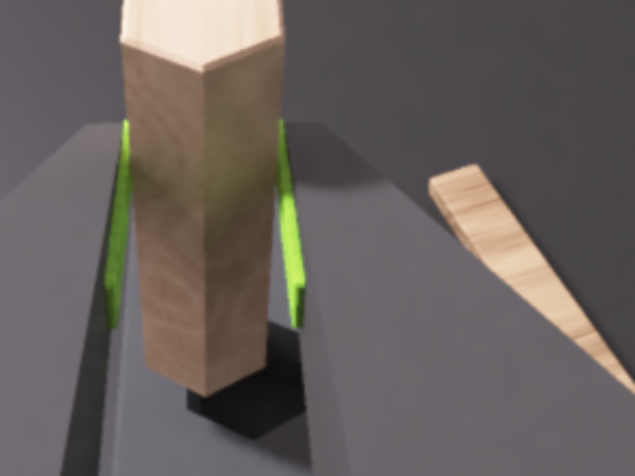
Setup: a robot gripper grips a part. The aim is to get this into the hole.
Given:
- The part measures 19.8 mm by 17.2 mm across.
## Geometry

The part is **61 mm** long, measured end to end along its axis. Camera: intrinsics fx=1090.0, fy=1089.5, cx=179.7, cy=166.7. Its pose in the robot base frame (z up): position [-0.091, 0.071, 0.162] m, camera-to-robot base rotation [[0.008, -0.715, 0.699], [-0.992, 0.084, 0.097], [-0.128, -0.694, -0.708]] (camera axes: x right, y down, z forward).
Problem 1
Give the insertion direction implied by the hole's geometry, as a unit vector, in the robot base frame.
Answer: [0.00, 0.00, -1.00]
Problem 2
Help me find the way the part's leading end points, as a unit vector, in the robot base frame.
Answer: [0.00, 0.11, -0.99]
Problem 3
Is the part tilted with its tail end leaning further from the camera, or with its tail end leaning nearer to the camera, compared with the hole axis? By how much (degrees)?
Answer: 1° nearer
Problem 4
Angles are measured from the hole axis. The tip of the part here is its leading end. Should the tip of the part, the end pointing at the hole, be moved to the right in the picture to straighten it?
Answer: Yes
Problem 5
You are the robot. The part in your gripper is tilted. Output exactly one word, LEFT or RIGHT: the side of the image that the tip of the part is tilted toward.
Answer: LEFT
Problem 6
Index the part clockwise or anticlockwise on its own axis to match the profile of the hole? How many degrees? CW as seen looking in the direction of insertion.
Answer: 1° clockwise
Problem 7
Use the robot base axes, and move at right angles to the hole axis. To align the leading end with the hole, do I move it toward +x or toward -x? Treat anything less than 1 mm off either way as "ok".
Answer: ok
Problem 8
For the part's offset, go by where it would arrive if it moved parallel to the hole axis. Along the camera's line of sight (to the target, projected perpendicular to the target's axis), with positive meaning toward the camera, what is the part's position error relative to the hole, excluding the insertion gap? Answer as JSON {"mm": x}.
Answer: {"mm": -1.1}
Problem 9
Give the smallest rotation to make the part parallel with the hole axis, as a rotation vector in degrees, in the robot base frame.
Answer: [-6, 0, 0]
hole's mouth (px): (252,373)
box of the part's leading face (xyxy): [149, 294, 260, 391]
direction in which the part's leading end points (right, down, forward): [0.02, 0.70, 0.72]
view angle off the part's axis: 35°
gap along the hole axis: 8.9 mm
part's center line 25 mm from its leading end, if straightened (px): (183,230)
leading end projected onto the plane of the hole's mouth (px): (211,374)
